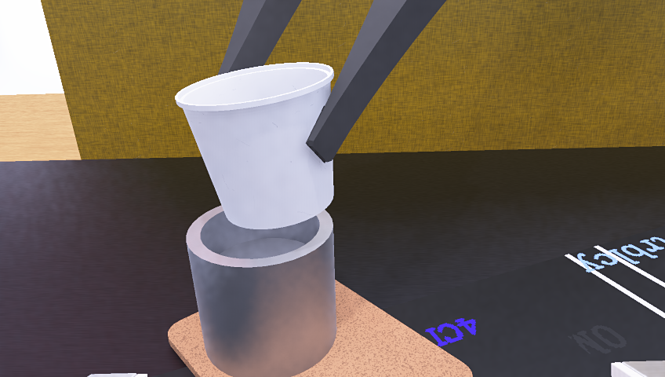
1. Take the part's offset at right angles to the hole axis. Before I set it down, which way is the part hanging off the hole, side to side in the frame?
Right
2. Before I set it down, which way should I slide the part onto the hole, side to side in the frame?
Left
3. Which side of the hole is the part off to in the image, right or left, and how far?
Right, 9.7 mm
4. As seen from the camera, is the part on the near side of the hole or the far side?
near
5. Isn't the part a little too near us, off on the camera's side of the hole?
Yes
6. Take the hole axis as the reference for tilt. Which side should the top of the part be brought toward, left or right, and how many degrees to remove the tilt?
Right, 6°
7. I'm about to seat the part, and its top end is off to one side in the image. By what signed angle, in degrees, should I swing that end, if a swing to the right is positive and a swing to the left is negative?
6°
